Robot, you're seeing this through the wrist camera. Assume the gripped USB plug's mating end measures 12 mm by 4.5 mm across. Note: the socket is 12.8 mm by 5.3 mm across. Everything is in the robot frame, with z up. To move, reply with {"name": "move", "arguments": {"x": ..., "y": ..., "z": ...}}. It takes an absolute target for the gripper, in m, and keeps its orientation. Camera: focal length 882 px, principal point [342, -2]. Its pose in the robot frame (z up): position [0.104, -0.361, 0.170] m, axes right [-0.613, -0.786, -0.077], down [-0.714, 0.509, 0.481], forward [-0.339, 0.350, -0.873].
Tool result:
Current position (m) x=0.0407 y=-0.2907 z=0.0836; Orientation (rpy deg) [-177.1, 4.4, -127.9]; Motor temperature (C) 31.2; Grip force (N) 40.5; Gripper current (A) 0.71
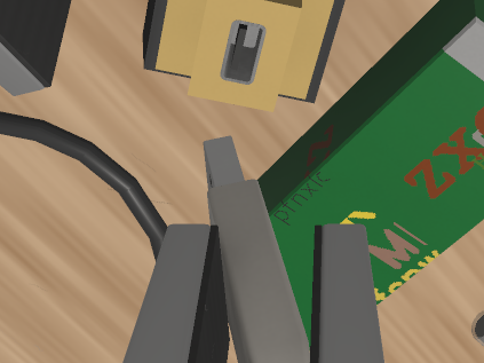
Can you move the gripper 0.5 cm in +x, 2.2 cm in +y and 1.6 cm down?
{"name": "move", "arguments": {"x": 0.0457, "y": -0.2687, "z": 0.0676}}
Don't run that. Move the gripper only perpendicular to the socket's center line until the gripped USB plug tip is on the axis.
{"name": "move", "arguments": {"x": 0.0400, "y": -0.2911, "z": 0.0835}}
